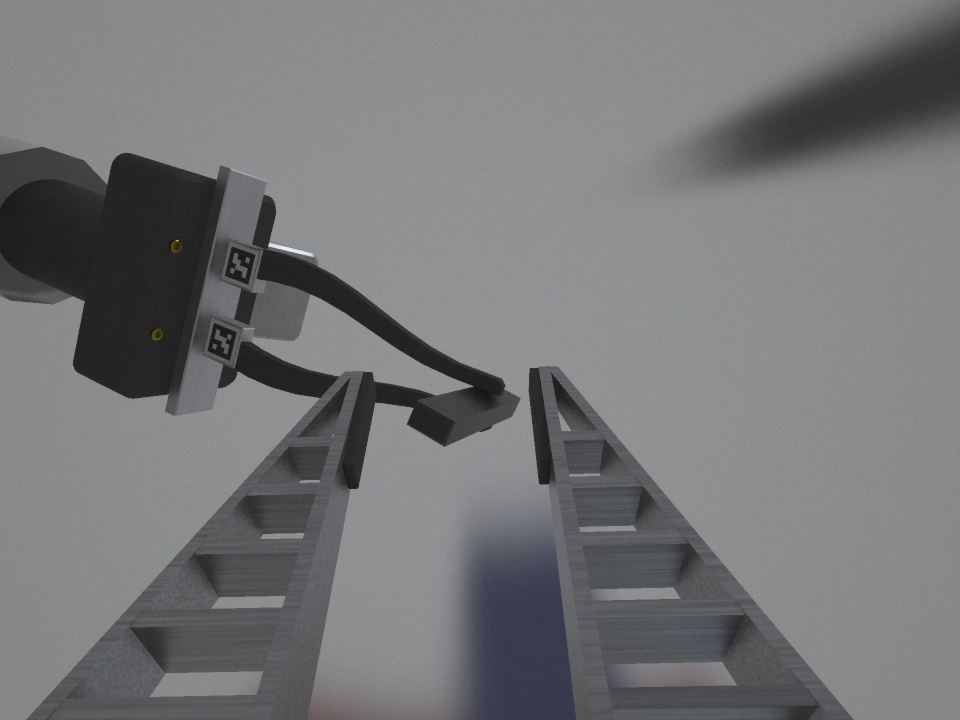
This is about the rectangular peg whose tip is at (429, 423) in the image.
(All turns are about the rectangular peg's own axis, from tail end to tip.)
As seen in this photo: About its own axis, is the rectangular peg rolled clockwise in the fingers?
yes
